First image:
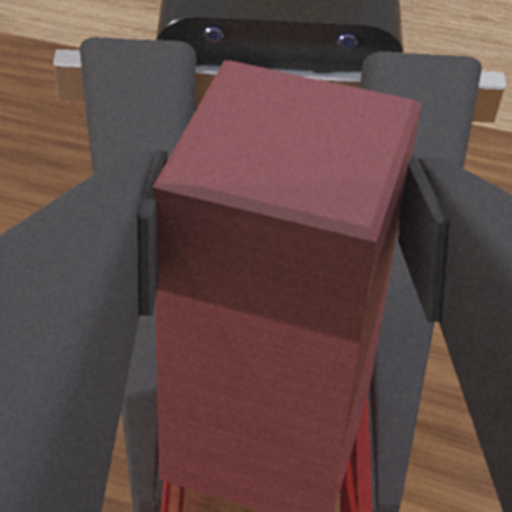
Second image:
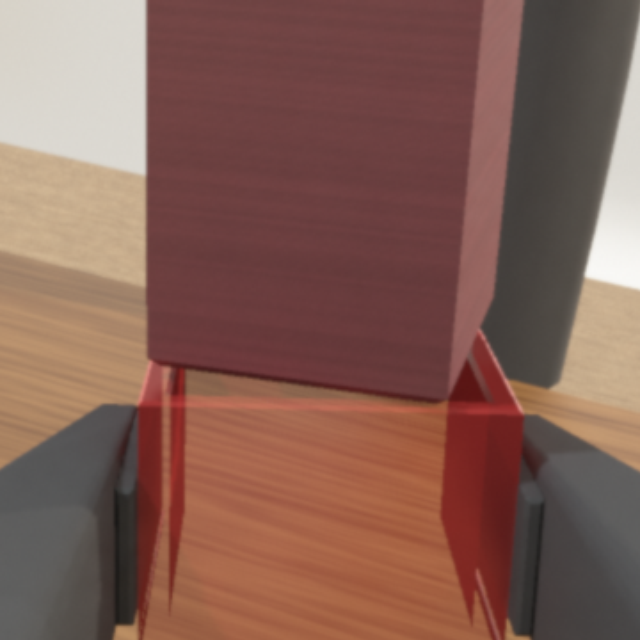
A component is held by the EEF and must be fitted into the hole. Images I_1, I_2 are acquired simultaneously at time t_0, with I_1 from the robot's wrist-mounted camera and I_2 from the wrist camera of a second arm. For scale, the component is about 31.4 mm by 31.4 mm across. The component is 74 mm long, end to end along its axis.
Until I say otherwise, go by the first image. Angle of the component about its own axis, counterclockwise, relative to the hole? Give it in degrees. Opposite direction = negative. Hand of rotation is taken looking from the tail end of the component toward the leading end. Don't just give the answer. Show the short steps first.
Across its leading end, its midline runs from [194, 417] to [342, 461]
Matched to the hole, that would run from [190, 434] to [344, 443]
So it's rolled about 15° clockwise
Answer: -15
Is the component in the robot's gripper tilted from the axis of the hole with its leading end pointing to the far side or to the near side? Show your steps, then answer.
If it were straight, the component would be seen about 29° from end-on
It's seen about 35° from end-on
Its tail end leans 35 - 29 = 6° to the far side, so its leading end points to the near side
Answer: near side
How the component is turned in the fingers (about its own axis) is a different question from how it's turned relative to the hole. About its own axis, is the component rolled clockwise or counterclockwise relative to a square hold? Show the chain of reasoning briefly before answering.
Across its leading end, its midline runs from [194, 417] to [342, 461]
Square in the fingers, that would run from [190, 435] to [344, 441]
So it's rolled about 17° clockwise
Answer: clockwise
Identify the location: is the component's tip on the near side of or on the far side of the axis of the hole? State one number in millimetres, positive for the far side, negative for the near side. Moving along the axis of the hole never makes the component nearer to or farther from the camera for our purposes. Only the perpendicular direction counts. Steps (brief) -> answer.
The first image: leading end at [267, 438], hole at [268, 446]
The second image: leading end at [329, 335], hole at [324, 354]
Let g be the gap along the axis, d the offset away from the first image's camera, and s the offset to the right in the first image
s ≈ -0.5 mm
In the first image it looks 1.4 mm out along the axis: 0.47 g + 0.88 d = 1.4
In the second image it looks 2.1 mm out along the axis: 0.96 g - 0.27 d + 0.01 s = 2.1
Solving: g = 2.3 mm, d = 0.4 mm
Answer: 0.4
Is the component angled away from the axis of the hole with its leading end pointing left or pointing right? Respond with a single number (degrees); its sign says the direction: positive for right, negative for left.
1
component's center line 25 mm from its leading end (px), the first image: [274, 353]
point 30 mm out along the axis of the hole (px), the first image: [278, 361]
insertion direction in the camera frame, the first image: [-0.01, 0.66, 0.75]
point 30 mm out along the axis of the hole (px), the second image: [334, 77]
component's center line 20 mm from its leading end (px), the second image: [338, 157]
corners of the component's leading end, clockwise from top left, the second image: [240, 279], [480, 308], [436, 404], [161, 366]
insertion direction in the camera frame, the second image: [-0.02, 0.94, 0.33]
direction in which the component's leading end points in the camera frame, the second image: [-0.02, 0.90, 0.43]
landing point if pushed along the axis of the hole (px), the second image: [328, 355]
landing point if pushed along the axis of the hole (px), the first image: [266, 444]
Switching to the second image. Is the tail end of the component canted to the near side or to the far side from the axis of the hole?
near side
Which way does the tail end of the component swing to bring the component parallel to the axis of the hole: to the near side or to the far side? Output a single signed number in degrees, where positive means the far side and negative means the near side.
7
